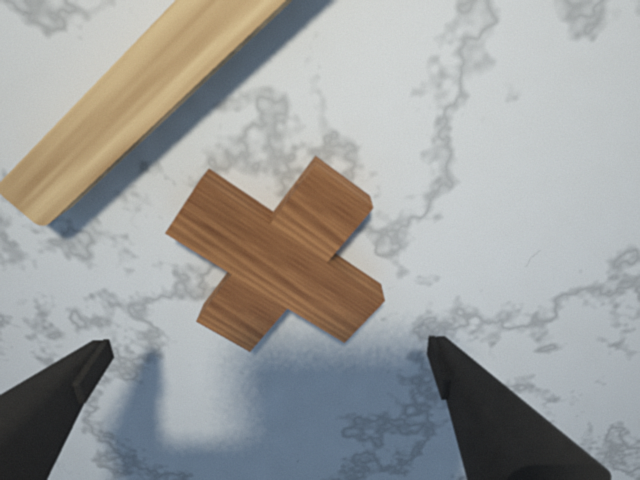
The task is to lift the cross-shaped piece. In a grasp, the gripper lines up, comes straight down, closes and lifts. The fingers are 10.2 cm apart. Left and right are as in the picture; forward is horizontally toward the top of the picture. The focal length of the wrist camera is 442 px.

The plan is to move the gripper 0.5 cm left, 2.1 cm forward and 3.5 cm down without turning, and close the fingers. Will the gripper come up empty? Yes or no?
No

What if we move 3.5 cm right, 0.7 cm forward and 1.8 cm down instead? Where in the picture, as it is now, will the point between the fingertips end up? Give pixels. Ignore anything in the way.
(373, 297)

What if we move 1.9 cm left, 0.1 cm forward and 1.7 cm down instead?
(221, 312)
